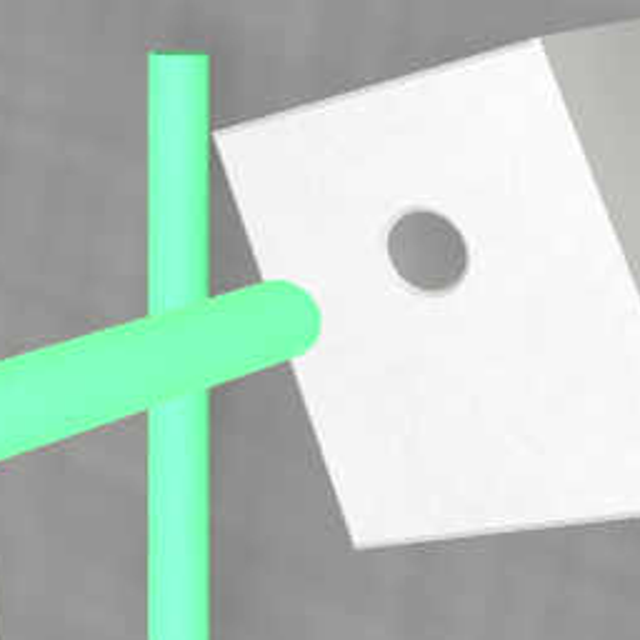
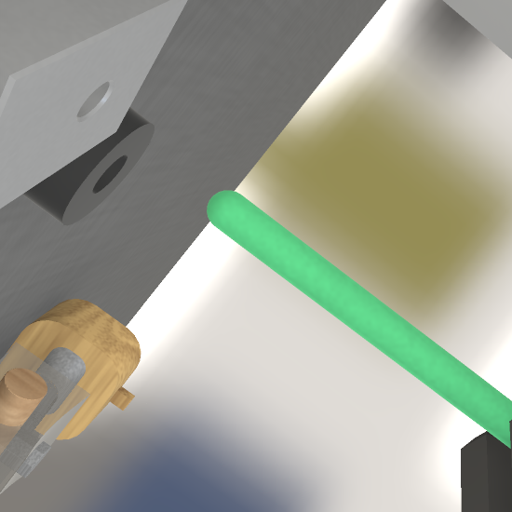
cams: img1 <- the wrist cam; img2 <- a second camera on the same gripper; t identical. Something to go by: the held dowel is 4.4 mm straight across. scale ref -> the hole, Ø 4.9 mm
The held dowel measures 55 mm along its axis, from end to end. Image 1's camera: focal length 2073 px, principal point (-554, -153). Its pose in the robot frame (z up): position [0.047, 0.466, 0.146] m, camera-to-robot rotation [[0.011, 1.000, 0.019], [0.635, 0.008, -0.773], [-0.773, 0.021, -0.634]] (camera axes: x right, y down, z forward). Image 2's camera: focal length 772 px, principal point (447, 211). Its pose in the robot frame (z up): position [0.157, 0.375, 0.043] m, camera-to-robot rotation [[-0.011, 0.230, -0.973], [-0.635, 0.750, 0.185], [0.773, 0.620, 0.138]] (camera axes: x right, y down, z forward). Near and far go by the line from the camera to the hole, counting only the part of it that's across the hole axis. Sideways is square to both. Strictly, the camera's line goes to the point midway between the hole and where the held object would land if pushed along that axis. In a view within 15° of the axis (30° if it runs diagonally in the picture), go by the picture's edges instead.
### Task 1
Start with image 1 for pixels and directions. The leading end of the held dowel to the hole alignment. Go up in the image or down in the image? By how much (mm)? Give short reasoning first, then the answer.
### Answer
Leading end at (299, 312), hole at (423, 252)
Gap along the axis ≈ 15.6 mm
Pushed straight in, it lands at (428, 271)
Its miss has a component of 20.3 px down in the image
Scale that way ≈ 17.12 px/mm
Offset = 20.3 / 17.12 = 1.2 mm
Answer: up, 1.2 mm
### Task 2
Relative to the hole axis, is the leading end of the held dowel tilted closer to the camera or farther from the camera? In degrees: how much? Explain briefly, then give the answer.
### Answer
Leading end at (299, 312)
20 mm back along its center line: (96, 378)
If it were straight, that would be at (98, 376)
The difference has a component of 2.8 px farther from the camera
At about 16.19 px/mm, that's 2.8 / 16.19 = 0.2 mm
Its back end leans asin(0.2 / 20) = 1° that way, so its leading end points closer to the camera
Answer: closer, 1°
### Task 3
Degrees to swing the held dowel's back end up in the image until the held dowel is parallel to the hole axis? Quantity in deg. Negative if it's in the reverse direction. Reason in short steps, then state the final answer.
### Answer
Leading end at (299, 312)
20 mm back along its center line: (96, 378)
If it were straight, that would be at (98, 376)
The difference has a component of 1.1 px down in the image
At about 20.72 px/mm, that's 1.1 / 20.72 = 0.1 mm
Its back end leans asin(0.1 / 20) = 0° that way
Answer: 0
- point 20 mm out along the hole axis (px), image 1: (254, 303)
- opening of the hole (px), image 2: (95, 101)
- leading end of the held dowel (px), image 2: (211, 198)
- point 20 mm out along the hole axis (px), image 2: (249, 218)
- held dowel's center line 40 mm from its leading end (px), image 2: (499, 416)
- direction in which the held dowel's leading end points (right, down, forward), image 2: [-0.78, -0.62, -0.13]
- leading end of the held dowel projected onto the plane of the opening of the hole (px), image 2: (89, 104)
